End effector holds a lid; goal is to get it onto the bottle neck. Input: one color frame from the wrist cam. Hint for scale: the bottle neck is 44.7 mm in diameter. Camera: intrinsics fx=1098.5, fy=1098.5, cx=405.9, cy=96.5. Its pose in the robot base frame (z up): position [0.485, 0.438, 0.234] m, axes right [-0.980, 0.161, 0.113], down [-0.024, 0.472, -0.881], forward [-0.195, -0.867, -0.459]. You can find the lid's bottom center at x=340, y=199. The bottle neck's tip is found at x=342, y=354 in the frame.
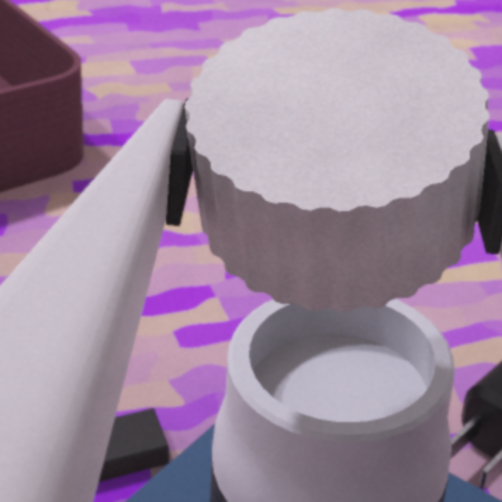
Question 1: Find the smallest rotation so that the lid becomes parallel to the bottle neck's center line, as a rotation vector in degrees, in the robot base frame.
[13, -7, 0]
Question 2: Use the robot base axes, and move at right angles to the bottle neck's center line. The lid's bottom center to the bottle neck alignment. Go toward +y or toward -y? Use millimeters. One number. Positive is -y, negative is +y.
+3.3
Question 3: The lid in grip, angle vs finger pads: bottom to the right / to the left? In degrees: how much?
8° right
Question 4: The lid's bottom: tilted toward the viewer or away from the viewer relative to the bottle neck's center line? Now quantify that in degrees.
14° away
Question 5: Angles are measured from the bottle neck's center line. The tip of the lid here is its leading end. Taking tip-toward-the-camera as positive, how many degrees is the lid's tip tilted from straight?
-14 degrees
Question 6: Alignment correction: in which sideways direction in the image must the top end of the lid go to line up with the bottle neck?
Right
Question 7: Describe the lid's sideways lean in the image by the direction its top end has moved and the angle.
Left, 5°
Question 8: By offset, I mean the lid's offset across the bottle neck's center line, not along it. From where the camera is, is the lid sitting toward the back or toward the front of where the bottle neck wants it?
front
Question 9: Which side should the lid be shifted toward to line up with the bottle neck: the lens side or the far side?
the far side
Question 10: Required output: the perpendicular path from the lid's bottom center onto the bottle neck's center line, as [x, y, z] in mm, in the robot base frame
[-4.1, -3.3, 0.0]
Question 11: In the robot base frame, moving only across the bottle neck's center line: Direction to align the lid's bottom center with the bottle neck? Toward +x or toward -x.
-x
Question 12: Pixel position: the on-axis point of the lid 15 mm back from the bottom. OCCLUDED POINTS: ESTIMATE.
x=339, y=138
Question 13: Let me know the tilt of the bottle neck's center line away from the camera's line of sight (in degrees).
49
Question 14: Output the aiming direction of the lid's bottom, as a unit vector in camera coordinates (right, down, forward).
[-0.02, 0.75, 0.66]
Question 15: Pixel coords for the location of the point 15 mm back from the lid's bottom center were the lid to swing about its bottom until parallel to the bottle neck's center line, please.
x=348, y=126
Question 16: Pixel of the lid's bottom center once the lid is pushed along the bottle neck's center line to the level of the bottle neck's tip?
x=323, y=366
